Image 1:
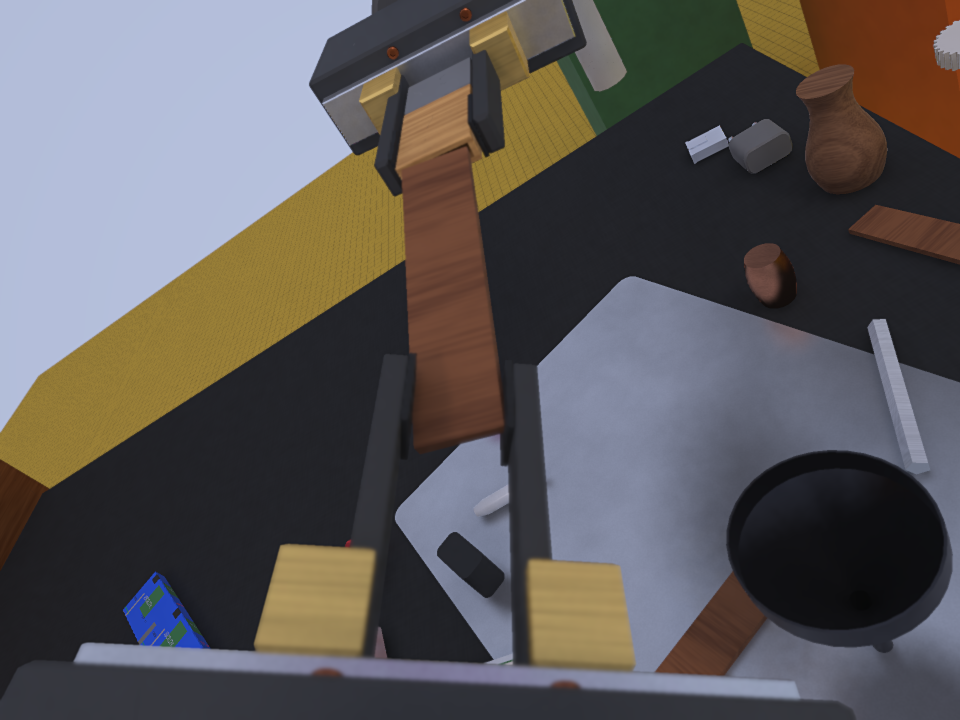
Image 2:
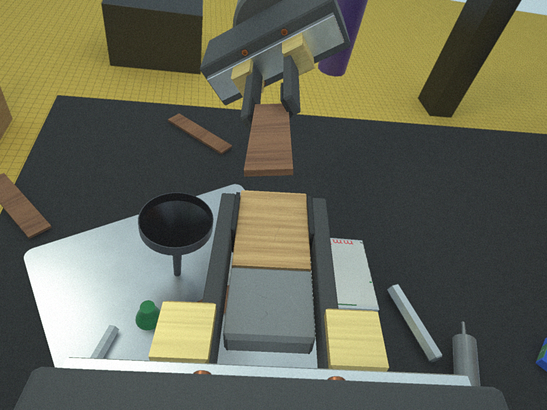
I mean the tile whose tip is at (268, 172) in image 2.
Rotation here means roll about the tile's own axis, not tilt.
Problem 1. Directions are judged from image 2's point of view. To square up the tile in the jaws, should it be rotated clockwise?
No

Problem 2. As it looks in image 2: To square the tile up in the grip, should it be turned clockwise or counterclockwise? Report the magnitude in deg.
Counterclockwise, 24 deg
